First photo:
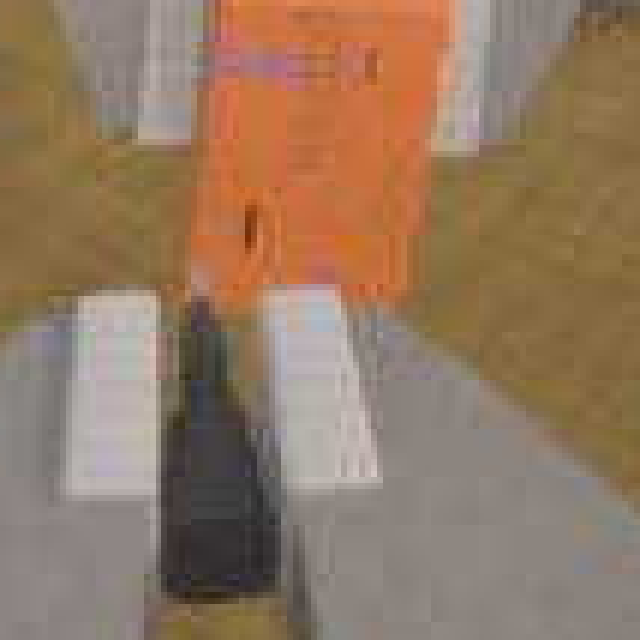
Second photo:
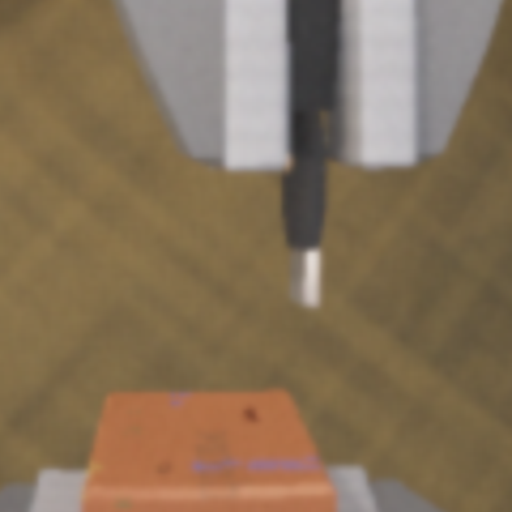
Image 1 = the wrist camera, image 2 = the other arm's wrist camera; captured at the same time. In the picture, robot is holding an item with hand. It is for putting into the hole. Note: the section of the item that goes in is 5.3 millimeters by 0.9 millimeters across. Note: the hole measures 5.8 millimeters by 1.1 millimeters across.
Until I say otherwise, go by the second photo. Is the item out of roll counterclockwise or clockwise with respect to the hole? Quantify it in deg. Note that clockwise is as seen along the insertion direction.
Counterclockwise, 17°
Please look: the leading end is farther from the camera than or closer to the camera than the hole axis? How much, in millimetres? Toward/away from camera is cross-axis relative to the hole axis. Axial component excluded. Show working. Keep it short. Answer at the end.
The second photo: leading end at (302, 302), hole at (250, 414)
The first photo: leading end at (201, 286), hole at (250, 228)
Let g be the gap along the axis, d the offset away from the second photo's camera, and s the offset to the right in the second photo
s ≈ 5.0 mm
In the second photo it looks 11.1 mm out along the axis: 0.96 g + 0.28 d - 0.01 s = 11.1
In the first photo it looks 4.1 mm out along the axis: 0.53 g + 0.8 d - 0.28 s = 4.1
Solving: g = 11.9 mm, d = -1.0 mm
Final answer: Closer, 1.0 mm
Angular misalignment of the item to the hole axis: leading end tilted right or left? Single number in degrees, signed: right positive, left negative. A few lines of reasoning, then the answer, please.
Leading end at (302, 302)
20 mm back along its center line: (303, 99)
If it were straight, that would be at (301, 100)
The difference has a component of 2.1 px right
At about 10.23 px/mm, that's 2.1 / 10.23 = 0.2 mm
Its rear end leans asin(0.2 / 20) = 1° that way, so its leading end points left
Final answer: -1
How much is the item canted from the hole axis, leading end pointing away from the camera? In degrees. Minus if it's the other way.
2
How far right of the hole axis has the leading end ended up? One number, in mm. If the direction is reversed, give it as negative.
5.0
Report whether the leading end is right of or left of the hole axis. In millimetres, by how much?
Right, 5.0 mm
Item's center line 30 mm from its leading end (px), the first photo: (216, 535)
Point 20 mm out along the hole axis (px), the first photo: (269, 362)
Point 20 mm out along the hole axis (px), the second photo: (250, 220)
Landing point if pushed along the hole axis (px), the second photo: (301, 416)
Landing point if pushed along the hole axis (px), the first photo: (196, 211)
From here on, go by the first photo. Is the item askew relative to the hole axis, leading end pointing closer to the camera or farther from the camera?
Farther
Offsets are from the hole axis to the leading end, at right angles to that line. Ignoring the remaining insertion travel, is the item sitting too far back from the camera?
No.
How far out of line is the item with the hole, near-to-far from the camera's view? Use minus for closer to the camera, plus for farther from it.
-2.3 mm
